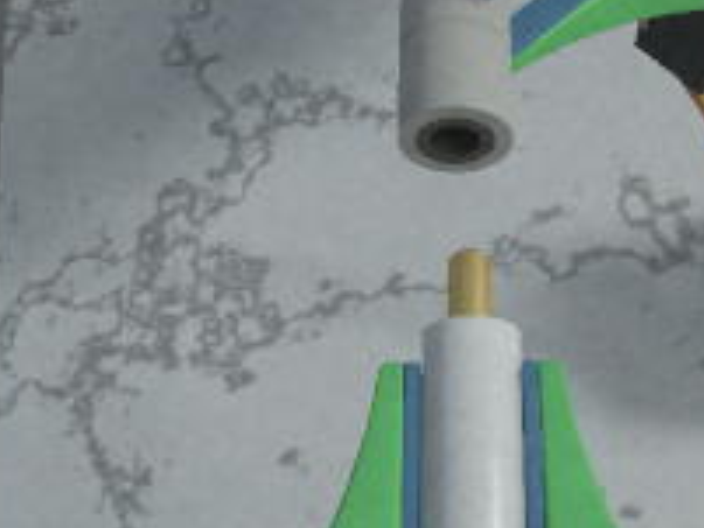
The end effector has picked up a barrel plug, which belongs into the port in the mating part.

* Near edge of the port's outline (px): x=455, y=126
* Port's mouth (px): x=455, y=141
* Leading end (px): x=469, y=255

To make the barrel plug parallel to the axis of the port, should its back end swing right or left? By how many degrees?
0°
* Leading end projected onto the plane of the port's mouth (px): x=468, y=188

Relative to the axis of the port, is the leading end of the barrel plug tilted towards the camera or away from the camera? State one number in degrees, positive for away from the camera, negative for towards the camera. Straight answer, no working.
0
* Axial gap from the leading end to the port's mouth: 9.8 mm
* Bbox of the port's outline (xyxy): [429, 126, 481, 155]
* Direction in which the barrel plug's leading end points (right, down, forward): [-0.02, -0.92, 0.40]
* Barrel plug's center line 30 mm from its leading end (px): x=472, y=488
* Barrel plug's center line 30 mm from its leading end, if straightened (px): x=472, y=488

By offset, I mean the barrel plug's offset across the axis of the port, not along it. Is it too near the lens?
No

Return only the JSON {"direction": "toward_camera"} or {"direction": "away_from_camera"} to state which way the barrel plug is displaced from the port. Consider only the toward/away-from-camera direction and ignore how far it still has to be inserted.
{"direction": "away_from_camera"}
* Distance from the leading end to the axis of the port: 11.1 mm
